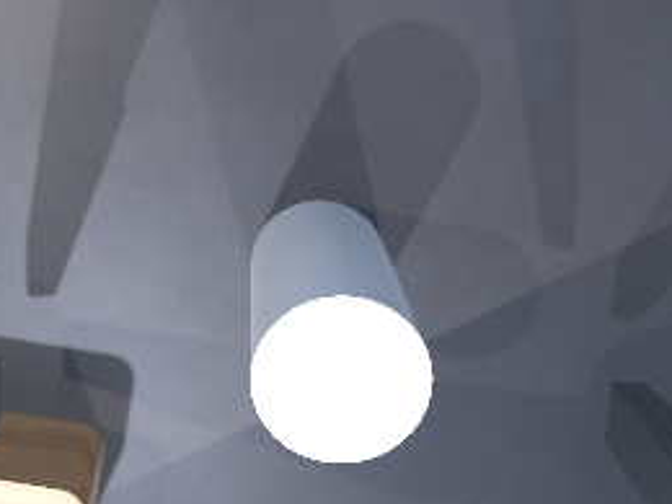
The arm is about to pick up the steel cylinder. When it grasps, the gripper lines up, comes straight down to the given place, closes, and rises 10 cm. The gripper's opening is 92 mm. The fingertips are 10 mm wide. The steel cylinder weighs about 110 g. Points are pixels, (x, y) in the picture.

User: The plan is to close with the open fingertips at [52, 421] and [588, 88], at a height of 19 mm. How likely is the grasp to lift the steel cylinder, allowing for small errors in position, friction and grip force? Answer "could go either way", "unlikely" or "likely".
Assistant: could go either way
